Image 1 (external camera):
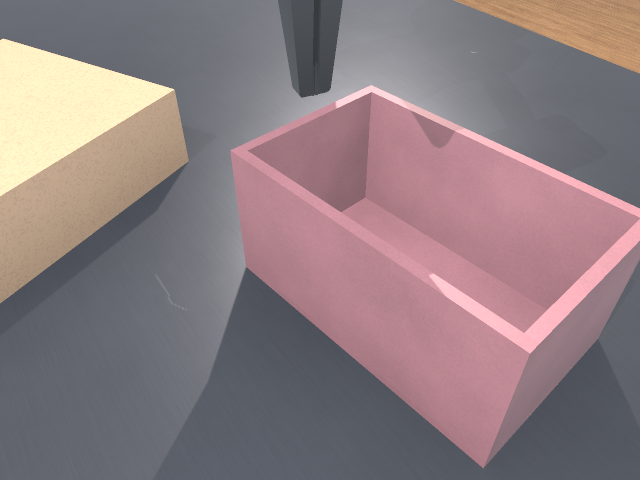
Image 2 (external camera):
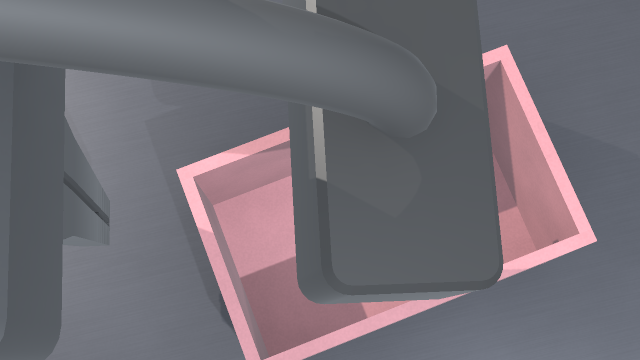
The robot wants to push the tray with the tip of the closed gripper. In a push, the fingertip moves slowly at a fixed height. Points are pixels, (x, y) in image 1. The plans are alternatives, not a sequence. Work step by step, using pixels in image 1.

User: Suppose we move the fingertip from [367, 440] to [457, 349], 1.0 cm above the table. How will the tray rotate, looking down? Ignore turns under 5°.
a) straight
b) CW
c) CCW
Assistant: Center of mass: [416, 257]
Looking along the push, its line passes 2.8 cm right of the center of mass.
Pushing on the right turns it counterclockwise.
Answer: c

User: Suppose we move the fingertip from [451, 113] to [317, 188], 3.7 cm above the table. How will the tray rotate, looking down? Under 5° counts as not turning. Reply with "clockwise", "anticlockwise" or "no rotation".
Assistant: Center of mass: [416, 257]
Looking along the push, its line passes 3.7 cm right of the center of mass.
Pushing on the right turns it counterclockwise.
Answer: anticlockwise

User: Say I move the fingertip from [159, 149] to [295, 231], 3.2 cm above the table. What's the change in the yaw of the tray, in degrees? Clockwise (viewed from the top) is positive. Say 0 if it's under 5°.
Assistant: Center of mass: [416, 257]
Looking along the push, its line passes 2.6 cm right of the center of mass.
Pushing on the right turns it counterclockwise.
Answer: -11

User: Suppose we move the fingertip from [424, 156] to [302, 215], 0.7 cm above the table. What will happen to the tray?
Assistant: Center of mass: [416, 257]
Looking along the push, its line passes 5.7 cm right of the center of mass.
Pushing on the right turns it counterclockwise.
Answer: It slides, and turns counterclockwise by about 30° (seen from above).

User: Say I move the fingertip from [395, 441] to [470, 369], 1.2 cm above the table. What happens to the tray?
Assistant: Center of mass: [416, 257]
Looking along the push, its line passes 3.7 cm right of the center of mass.
Pushing on the right turns it counterclockwise.
Answer: It slides, and turns counterclockwise by about 20° (seen from above).
